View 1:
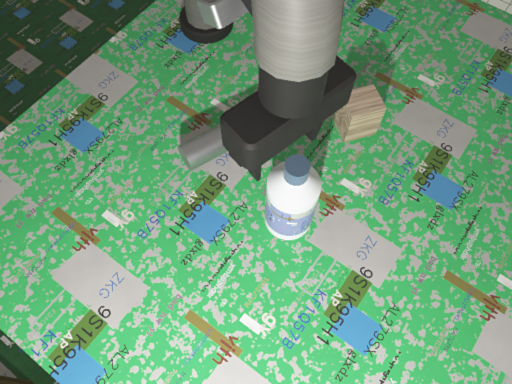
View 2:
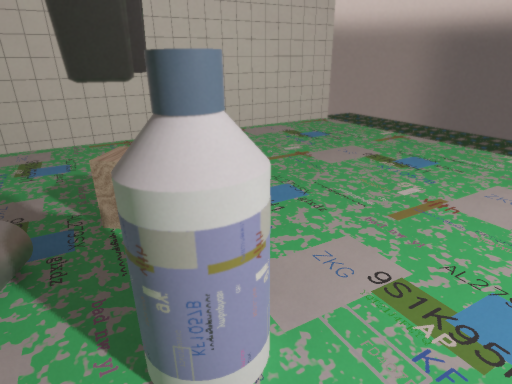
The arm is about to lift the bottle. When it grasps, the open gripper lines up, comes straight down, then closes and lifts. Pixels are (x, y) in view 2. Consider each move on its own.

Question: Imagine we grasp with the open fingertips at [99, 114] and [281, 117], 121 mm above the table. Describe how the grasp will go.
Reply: It's held firmly, and lifts cleanly.

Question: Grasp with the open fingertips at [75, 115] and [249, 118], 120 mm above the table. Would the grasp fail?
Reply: No

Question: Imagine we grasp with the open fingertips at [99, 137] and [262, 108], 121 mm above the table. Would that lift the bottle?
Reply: Yes.

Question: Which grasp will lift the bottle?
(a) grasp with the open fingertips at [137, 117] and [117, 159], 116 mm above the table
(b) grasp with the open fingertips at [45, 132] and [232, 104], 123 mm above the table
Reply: (b)

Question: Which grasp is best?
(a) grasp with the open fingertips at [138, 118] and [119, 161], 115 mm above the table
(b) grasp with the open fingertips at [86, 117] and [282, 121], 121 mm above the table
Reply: (b)

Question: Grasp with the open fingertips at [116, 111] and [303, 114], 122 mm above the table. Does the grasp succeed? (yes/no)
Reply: yes
